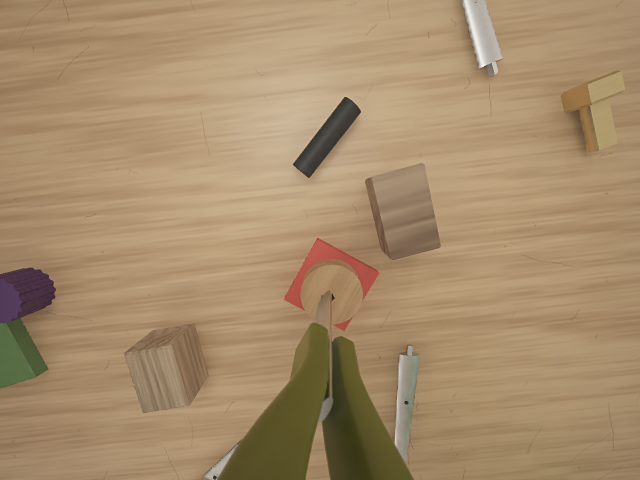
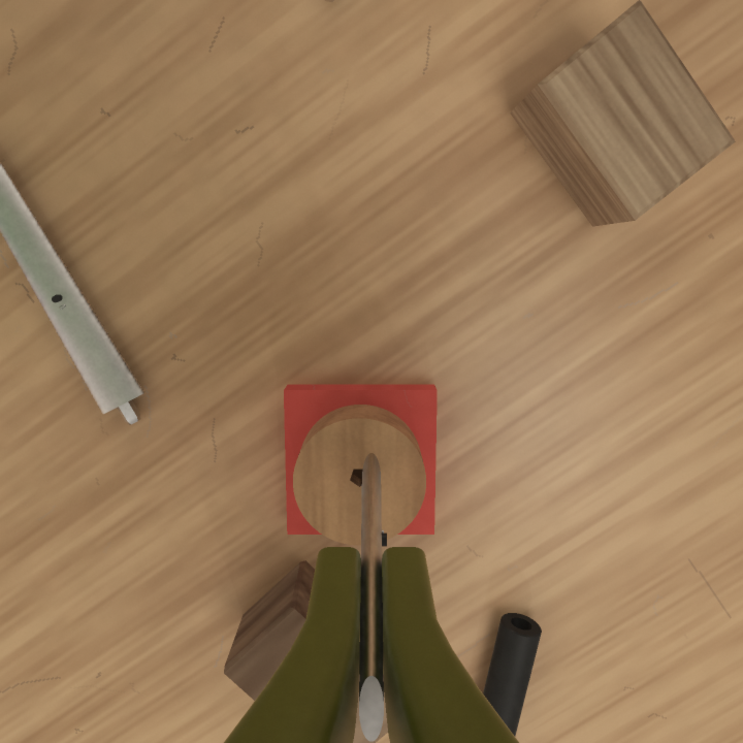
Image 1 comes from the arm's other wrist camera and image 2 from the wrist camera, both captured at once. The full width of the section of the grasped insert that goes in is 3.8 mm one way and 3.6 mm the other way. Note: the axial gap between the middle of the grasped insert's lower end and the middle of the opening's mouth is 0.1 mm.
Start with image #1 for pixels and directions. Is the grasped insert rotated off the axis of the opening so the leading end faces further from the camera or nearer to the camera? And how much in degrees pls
0°
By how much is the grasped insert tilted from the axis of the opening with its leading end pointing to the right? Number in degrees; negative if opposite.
0
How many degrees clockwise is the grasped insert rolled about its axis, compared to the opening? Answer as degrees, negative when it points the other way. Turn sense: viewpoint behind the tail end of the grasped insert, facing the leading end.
0
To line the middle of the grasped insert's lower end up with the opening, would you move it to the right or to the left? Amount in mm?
right, 2.8 mm
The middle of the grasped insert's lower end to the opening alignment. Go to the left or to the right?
right
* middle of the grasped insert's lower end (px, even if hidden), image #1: (324, 297)
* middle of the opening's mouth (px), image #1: (330, 297)
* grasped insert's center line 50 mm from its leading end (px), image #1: (323, 358)
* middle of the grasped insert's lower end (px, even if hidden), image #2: (371, 471)
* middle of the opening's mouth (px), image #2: (359, 477)
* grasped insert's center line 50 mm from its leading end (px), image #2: (371, 598)
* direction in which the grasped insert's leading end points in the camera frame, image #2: [0.00, -0.18, 0.98]
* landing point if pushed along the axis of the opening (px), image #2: (371, 471)
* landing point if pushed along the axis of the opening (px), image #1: (324, 297)
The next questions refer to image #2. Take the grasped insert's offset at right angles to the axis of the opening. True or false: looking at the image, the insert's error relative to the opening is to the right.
True
